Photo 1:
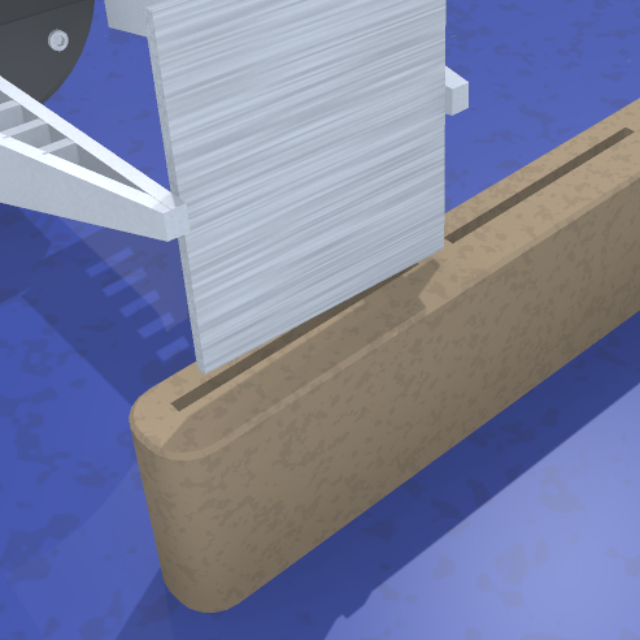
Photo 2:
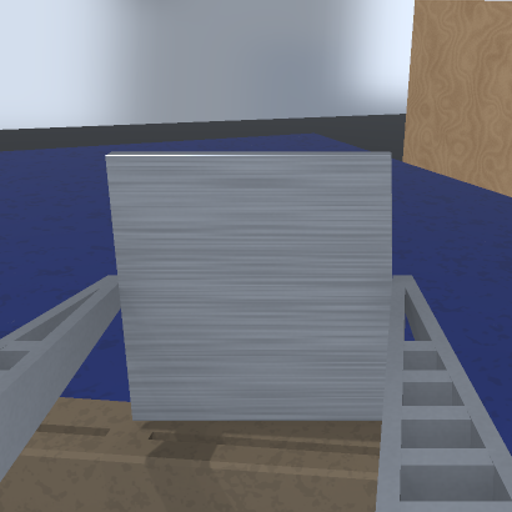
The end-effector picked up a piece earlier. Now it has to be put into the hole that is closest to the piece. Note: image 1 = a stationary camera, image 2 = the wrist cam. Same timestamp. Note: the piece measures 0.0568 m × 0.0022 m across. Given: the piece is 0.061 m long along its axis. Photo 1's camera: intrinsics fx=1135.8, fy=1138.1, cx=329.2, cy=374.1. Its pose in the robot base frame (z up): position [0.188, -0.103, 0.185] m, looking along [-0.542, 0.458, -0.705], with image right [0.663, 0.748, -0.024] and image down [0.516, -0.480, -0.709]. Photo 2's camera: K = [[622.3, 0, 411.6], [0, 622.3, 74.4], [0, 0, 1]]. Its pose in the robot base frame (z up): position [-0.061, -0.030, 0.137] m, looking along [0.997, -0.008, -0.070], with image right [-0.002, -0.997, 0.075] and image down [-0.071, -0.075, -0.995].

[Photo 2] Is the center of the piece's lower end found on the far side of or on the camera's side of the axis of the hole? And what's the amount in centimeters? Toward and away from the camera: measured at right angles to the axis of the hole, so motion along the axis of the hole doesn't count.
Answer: far side, 0.30 cm
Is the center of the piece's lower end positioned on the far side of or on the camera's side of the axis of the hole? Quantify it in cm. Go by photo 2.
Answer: far side, 0.30 cm
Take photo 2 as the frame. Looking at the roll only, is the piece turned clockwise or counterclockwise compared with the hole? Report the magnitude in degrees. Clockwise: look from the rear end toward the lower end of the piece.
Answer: 0°
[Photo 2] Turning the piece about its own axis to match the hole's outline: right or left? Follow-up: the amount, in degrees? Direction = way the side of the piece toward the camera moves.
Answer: 0°
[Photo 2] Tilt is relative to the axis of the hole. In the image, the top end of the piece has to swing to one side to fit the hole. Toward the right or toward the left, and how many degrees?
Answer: Toward the right, 6°
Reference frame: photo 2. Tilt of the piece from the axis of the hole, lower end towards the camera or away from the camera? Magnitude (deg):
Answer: away, 7°
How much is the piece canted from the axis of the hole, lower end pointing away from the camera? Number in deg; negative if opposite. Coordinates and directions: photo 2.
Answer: +7
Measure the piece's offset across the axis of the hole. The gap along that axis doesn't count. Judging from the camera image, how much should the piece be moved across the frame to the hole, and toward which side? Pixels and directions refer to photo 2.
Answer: 4.3 mm toward the right
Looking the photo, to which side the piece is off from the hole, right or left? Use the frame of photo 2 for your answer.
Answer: Left
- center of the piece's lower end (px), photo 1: (329, 305)
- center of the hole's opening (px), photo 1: (302, 329)
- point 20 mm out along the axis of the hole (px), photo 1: (297, 242)
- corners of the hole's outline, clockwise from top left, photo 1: (170, 403), (410, 257), (419, 264), (179, 411)
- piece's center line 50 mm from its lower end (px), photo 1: (311, 31)
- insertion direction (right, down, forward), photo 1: [0.02, 0.71, 0.70]
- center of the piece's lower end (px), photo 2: (264, 417)
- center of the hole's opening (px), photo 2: (282, 444)
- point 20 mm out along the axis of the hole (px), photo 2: (287, 356)
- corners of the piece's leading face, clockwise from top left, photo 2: (138, 413), (392, 413), (391, 421), (133, 421)
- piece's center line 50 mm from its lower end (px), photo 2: (252, 204)
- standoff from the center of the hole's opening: 0.44 cm
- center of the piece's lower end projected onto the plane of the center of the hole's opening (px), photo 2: (262, 436)
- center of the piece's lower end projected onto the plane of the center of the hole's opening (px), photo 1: (329, 323)
